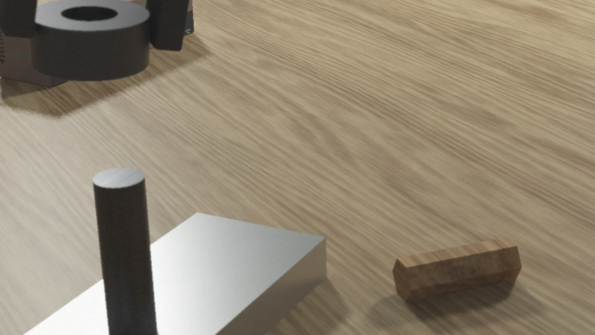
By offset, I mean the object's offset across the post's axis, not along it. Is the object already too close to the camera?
No
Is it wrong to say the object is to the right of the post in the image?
Yes
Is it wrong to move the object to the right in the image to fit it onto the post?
No
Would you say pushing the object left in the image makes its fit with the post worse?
Yes
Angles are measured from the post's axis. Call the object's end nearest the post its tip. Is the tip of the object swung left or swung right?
It's swung left.
